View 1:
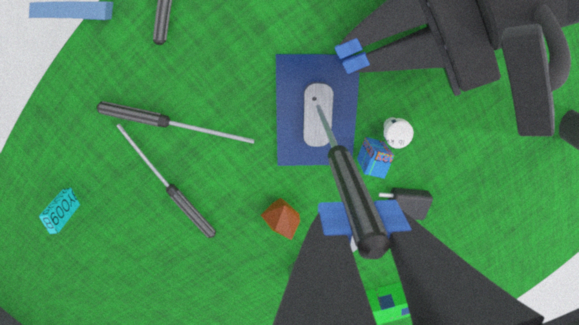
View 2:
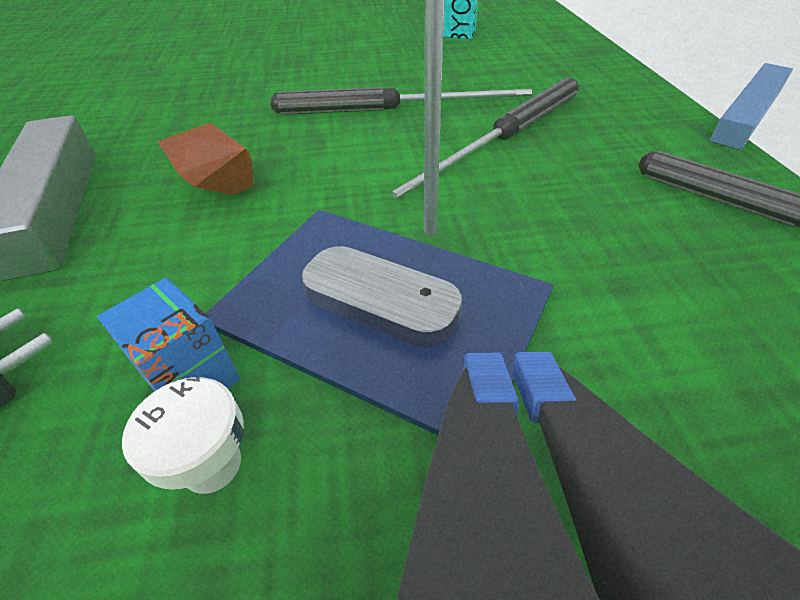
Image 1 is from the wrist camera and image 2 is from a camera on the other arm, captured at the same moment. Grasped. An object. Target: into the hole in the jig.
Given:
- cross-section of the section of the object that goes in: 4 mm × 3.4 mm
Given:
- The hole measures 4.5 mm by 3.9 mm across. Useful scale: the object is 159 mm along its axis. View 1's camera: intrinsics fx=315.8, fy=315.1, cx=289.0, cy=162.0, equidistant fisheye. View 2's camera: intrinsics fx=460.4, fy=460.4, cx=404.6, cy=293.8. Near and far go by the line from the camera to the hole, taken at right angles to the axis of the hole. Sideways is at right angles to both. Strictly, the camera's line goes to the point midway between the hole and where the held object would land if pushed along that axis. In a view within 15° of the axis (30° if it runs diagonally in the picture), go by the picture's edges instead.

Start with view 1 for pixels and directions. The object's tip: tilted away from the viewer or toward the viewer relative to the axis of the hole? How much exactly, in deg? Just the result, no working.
0°
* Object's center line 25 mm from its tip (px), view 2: (431, 157)
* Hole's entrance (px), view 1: (314, 98)
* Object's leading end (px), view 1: (318, 106)
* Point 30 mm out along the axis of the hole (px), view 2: (426, 221)
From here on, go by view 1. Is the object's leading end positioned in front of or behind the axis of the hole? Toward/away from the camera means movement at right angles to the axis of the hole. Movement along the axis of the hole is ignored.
In front
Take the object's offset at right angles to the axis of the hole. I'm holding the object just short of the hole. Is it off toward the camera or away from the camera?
It's off toward the camera.
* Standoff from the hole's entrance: 26.7 mm
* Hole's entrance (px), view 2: (425, 292)
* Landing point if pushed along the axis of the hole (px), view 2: (429, 293)
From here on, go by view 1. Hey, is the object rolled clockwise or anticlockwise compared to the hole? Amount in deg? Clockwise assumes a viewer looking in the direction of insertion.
Can't tell exactly from this view: somewhere between 7° anticlockwise and 35° anticlockwise. A closer look or another angle would help.
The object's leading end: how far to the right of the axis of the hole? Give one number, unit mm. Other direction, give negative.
0.6
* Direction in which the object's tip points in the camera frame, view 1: [-0.05, -0.47, 0.88]
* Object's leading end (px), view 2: (430, 232)
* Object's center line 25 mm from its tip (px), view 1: (322, 117)
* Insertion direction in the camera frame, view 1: [-0.04, -0.47, 0.88]
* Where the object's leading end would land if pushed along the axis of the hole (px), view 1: (314, 97)
